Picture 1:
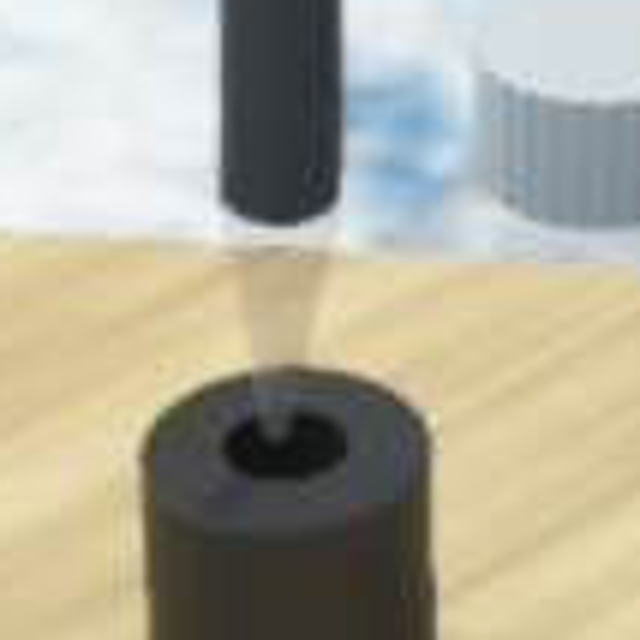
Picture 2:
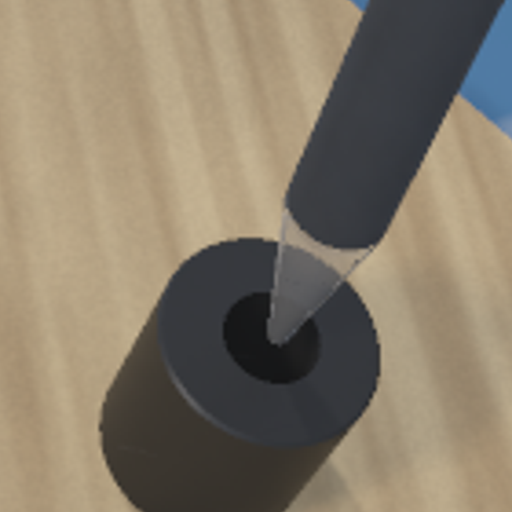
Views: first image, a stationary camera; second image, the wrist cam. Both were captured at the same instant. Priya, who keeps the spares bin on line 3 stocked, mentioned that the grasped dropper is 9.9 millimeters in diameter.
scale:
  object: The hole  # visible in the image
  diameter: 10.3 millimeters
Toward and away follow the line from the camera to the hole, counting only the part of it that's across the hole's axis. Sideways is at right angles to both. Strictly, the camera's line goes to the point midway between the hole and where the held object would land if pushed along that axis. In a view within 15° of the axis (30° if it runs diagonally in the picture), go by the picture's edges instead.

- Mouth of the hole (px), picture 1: (285, 445)
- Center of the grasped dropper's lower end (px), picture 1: (277, 433)
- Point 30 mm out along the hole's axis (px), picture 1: (274, 132)
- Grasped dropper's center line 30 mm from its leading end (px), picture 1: (280, 101)
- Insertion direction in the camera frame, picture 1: [-0.04, 0.89, 0.45]
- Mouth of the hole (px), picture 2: (272, 337)
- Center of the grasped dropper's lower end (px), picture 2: (277, 336)
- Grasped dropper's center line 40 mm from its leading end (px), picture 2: (399, 77)
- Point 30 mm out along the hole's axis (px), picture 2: (379, 177)
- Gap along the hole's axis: 2 mm
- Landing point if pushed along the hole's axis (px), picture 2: (272, 343)
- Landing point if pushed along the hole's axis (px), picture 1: (277, 448)
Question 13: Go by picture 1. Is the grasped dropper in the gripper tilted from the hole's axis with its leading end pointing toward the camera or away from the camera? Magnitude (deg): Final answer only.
Toward, 5°
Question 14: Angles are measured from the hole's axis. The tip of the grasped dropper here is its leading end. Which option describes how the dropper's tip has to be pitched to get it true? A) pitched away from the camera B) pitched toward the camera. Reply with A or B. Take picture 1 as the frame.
A
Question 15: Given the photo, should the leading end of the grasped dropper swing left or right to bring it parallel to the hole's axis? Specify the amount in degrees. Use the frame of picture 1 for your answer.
Right, 2°
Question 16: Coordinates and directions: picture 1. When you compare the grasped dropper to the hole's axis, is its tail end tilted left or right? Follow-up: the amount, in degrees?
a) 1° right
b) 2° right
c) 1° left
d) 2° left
b
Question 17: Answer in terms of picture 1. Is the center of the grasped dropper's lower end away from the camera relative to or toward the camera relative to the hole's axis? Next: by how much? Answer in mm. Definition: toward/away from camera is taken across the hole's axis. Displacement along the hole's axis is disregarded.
0 mm
